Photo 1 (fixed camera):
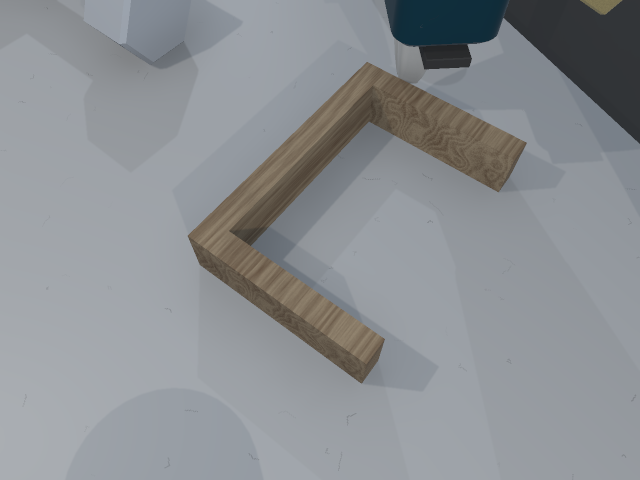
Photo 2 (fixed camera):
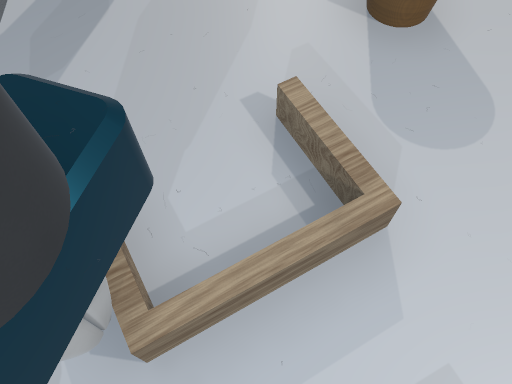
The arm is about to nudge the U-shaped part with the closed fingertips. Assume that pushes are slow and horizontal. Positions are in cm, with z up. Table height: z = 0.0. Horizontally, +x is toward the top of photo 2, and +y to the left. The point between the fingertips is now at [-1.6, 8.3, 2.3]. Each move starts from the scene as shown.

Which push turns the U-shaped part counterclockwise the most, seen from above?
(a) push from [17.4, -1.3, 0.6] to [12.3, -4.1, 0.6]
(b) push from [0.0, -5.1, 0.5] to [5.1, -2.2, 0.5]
(b)
